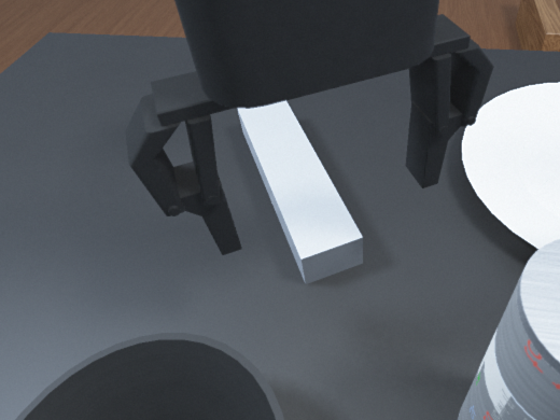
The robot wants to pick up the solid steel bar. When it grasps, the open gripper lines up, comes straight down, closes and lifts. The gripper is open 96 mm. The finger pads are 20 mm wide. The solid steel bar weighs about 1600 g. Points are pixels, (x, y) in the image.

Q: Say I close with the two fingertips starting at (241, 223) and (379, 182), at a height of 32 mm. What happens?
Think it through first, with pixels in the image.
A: Way in: clear.
Between the pads: nothing. They close 4 mm short of it.
Answer: The fingers miss it, and close on air.
